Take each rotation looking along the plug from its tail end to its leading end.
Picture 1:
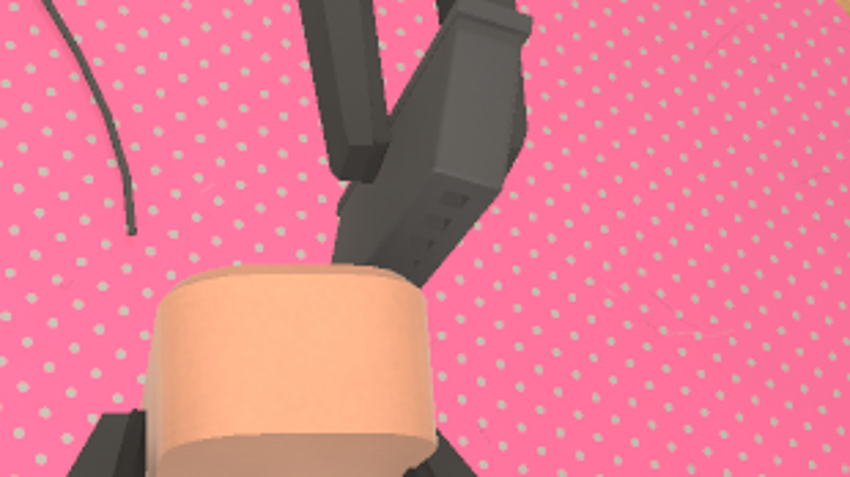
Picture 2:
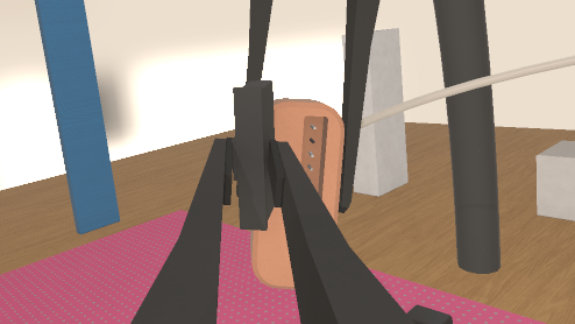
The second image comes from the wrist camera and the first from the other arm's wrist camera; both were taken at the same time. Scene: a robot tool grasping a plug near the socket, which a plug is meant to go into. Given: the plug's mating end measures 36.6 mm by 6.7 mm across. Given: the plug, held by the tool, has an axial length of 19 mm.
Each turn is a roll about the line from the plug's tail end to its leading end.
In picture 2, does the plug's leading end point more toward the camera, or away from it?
Away
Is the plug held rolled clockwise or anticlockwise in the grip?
Anticlockwise
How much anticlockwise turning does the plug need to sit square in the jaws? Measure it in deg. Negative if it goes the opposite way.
-6
